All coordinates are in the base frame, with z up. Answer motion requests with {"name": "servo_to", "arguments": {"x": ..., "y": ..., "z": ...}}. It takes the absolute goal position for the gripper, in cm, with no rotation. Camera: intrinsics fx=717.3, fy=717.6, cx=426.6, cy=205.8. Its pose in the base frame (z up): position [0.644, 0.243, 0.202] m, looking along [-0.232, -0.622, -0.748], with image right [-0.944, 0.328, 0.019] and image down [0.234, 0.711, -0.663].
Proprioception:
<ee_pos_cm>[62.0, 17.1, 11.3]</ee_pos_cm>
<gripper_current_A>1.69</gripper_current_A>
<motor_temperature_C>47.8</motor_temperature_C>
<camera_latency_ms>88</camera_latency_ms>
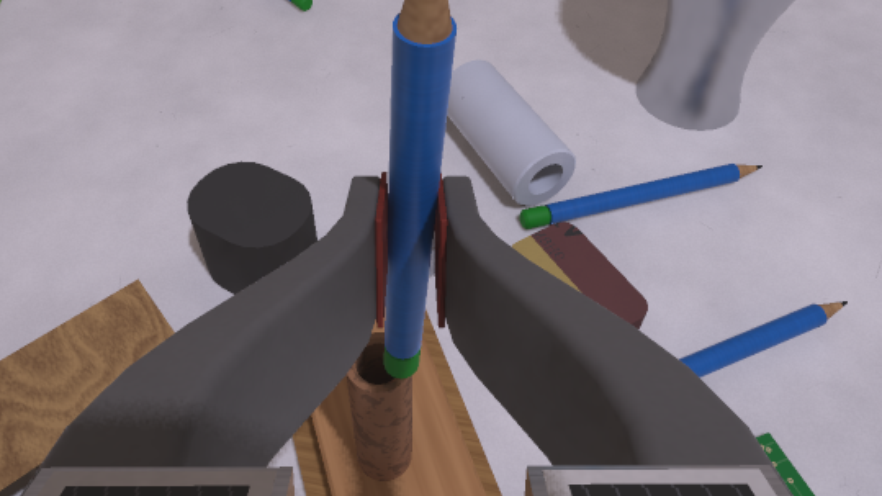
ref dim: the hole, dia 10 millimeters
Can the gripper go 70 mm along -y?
{"name": "servo_to", "arguments": {"x": 62.0, "y": 10.1, "z": 11.3}}
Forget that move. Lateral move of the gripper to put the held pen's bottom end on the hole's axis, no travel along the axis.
{"name": "servo_to", "arguments": {"x": 62.4, "y": 16.9, "z": 11.3}}
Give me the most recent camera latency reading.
88 ms
